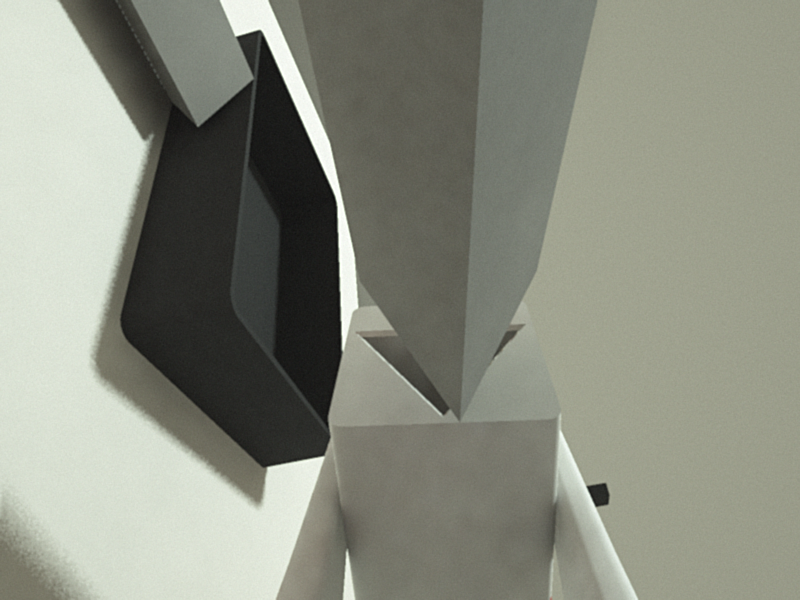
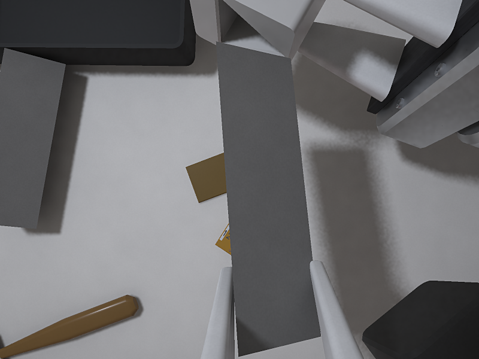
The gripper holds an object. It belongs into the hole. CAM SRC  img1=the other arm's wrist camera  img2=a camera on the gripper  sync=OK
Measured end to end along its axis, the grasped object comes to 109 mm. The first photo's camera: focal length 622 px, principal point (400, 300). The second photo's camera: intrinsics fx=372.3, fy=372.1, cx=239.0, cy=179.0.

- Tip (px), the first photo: (451, 320)
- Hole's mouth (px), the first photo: (440, 353)
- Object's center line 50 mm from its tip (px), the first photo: (454, 113)
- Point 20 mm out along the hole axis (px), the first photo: (436, 263)
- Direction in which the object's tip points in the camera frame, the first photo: [0.06, 0.51, 0.85]
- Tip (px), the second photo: (242, 62)
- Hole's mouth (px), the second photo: (239, 33)
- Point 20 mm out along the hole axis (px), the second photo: (216, 71)
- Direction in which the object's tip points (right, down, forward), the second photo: [-0.08, -0.98, 0.18]
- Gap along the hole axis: 11.8 mm
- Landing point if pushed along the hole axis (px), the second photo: (256, 38)
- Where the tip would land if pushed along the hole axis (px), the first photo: (453, 374)
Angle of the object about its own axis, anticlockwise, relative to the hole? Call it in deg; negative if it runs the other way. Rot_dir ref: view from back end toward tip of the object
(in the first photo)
1
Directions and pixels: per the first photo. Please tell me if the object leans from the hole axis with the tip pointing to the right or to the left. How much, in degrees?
Left, 1 degree
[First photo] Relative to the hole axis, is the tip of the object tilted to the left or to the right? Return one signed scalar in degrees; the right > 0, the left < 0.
-1
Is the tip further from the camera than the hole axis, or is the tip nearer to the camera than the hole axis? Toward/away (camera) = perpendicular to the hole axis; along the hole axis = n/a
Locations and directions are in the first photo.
Nearer
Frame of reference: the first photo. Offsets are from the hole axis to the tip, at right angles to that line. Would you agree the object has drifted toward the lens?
Yes
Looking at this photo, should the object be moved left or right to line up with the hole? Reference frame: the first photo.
It should be moved left.
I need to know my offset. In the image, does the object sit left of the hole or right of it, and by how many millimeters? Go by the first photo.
Right of it, 2.4 mm
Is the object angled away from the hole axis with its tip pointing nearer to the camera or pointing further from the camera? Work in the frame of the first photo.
Further
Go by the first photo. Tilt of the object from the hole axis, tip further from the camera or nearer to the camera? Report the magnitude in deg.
Further, 33 degrees
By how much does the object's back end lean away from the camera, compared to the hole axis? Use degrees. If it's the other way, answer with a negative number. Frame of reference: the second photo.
-10
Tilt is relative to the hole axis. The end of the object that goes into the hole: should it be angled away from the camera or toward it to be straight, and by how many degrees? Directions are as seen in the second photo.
Toward the camera, 10°
